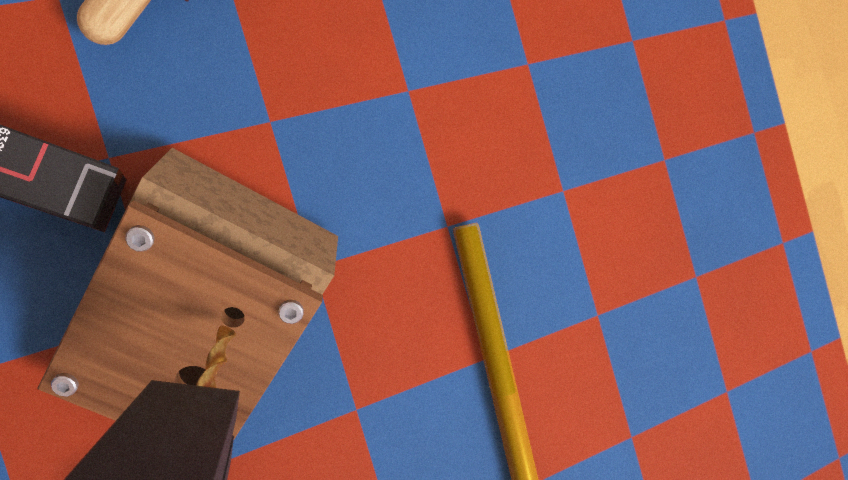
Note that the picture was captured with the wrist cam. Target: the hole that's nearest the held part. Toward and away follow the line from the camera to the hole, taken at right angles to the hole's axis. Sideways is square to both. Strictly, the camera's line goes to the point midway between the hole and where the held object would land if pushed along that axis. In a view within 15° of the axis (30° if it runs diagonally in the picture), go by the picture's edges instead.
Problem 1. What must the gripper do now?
It's lined up and straight, so slide it straight in.

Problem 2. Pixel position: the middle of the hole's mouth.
(232, 317)

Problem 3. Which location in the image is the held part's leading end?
(227, 330)

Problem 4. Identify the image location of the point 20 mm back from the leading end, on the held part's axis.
(209, 380)

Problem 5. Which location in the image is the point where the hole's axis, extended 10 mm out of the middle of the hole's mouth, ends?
(224, 339)

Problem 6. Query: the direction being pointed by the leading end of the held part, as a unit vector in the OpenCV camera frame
[-0.08, -0.39, 0.92]

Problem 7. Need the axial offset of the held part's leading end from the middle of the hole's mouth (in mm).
6 mm

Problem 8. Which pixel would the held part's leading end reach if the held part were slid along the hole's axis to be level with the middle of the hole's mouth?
(232, 317)
